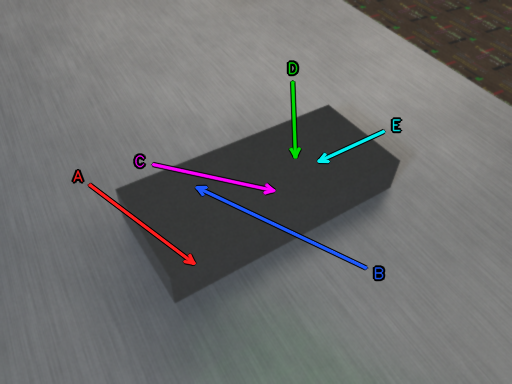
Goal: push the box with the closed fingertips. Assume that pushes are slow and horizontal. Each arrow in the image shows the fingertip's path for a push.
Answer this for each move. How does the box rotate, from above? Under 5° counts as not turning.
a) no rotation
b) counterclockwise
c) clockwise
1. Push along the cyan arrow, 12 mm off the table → a
